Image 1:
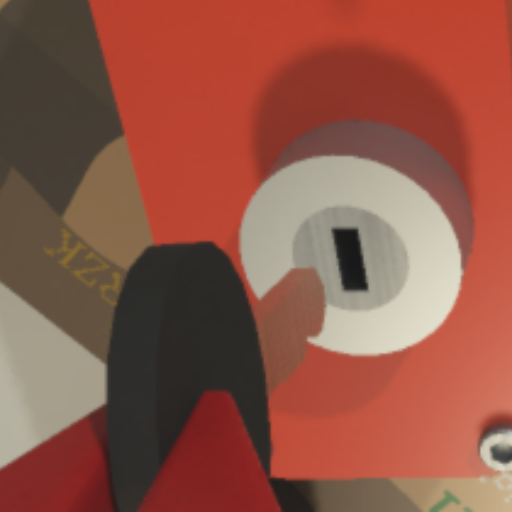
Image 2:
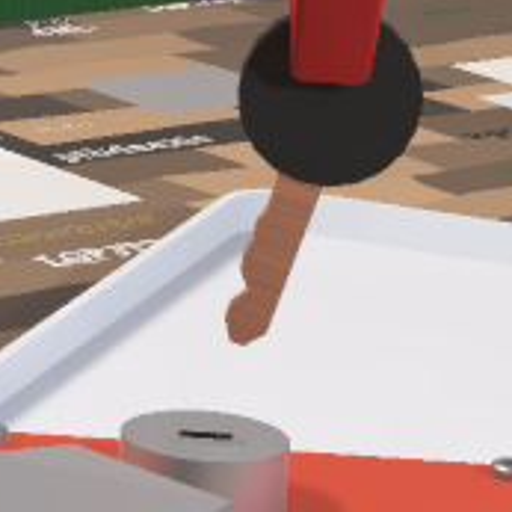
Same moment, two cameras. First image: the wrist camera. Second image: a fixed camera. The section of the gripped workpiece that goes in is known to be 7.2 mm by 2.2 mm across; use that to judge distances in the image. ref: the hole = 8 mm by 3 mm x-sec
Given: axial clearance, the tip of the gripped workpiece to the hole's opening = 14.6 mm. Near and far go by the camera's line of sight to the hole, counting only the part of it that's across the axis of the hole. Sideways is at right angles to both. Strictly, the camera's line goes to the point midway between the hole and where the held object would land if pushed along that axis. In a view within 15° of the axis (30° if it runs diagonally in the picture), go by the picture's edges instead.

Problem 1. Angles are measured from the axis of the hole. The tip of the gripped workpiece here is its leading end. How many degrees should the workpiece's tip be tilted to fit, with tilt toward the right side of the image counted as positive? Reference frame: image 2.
16°
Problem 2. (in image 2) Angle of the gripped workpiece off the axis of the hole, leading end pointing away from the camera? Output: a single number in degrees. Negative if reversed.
3
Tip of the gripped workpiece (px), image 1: (314, 296)
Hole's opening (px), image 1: (350, 259)
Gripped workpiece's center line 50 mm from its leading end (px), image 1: (154, 471)
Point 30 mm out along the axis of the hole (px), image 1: (281, 410)
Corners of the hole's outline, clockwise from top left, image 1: (331, 228), (358, 227), (369, 290), (343, 291)
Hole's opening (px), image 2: (205, 435)
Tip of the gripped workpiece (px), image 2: (236, 341)
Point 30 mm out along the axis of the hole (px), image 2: (219, 238)
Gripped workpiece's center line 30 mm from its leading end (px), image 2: (306, 157)
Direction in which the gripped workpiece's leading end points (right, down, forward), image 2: [-0.32, 0.92, 0.23]
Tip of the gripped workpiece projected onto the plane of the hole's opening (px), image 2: (229, 437)
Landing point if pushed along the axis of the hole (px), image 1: (345, 231)
